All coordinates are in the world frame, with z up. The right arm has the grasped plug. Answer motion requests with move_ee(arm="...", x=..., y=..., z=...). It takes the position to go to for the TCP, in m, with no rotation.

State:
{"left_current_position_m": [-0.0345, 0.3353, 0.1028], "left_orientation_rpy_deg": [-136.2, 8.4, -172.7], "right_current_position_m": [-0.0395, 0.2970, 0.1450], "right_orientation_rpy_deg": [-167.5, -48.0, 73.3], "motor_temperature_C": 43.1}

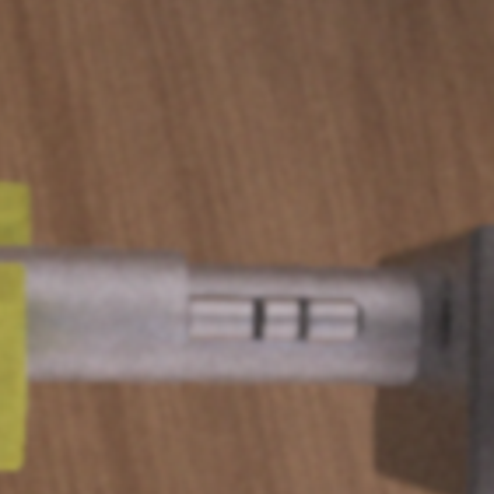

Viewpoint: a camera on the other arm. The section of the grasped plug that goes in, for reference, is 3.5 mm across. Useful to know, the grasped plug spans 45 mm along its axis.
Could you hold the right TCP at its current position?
move_ee(arm="right", x=-0.0395, y=0.2970, z=0.1450)

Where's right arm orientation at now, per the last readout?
[-167.5, -48.0, 73.3]
